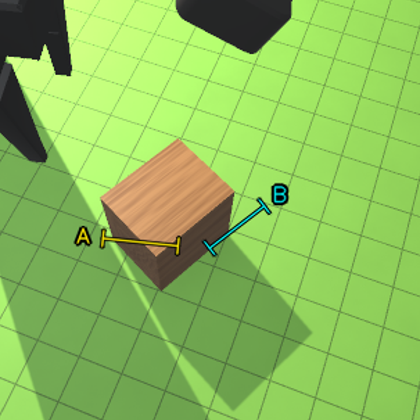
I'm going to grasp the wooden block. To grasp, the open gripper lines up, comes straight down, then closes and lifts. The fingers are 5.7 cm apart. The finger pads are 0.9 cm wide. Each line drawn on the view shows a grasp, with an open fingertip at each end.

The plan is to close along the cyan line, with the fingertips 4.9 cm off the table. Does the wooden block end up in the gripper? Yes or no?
No
